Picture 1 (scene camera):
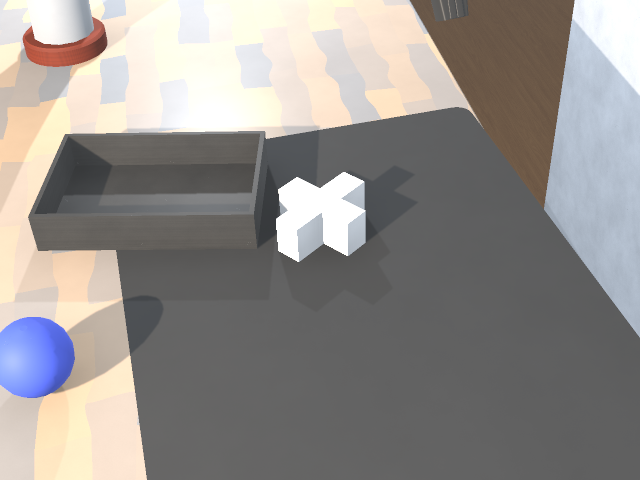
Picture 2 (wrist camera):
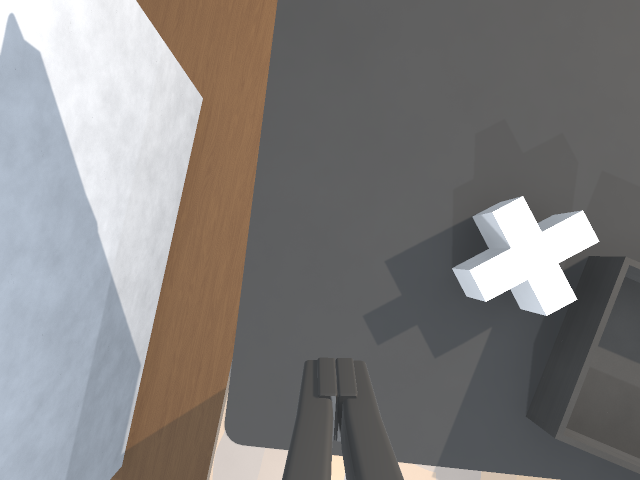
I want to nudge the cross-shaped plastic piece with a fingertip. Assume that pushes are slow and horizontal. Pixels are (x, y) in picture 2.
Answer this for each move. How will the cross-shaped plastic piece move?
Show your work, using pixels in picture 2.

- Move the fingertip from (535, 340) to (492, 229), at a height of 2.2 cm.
Center of mass: (521, 255)
Looking along the push, its line passes 1.5 cm left of the center of mass.
Pushing on the left turns it clockwise.
Answer: It slides, and turns clockwise by about 35° (seen from above).
